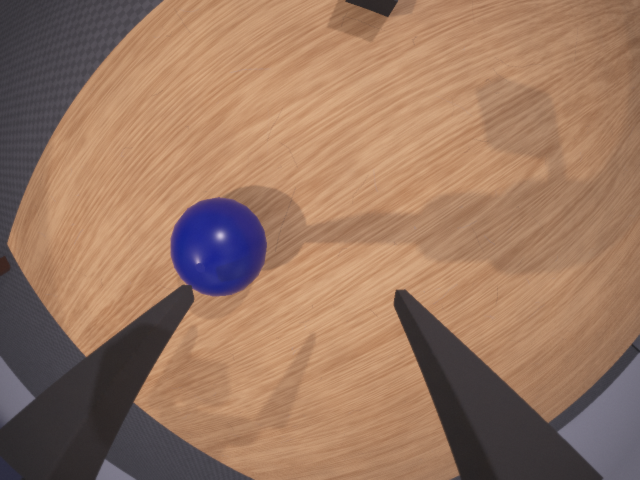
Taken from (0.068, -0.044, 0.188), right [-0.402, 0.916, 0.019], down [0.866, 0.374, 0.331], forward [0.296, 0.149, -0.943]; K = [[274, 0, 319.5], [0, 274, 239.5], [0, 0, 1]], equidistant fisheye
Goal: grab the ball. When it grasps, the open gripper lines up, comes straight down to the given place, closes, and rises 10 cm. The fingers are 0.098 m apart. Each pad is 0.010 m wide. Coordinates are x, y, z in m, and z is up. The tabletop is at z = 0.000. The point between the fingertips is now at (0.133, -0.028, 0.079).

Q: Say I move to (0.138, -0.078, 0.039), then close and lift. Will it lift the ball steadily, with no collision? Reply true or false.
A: true
